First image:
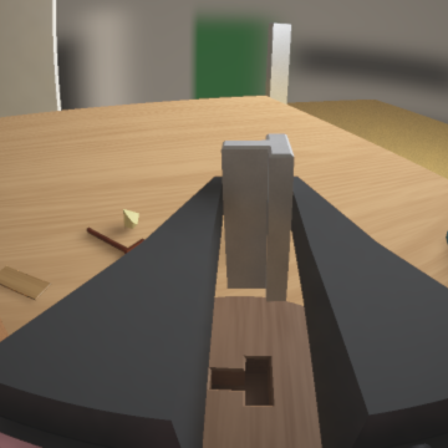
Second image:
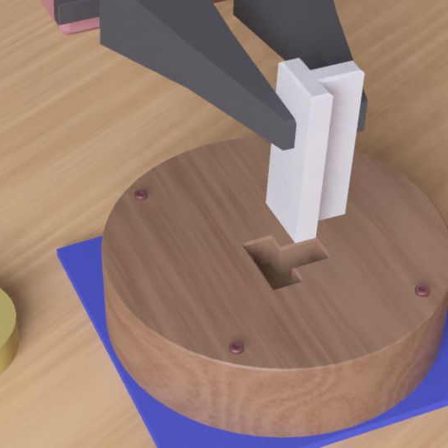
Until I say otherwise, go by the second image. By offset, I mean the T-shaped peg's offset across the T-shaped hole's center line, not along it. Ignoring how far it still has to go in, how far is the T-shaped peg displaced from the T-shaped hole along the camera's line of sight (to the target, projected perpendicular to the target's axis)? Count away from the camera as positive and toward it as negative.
-21 mm

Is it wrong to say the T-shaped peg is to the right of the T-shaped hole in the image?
No

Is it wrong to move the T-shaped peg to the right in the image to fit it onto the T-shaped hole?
Yes

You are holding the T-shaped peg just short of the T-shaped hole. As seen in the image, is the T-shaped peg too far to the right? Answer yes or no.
Yes

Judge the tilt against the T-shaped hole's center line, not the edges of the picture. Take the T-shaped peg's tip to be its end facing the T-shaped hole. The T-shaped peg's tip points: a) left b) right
a
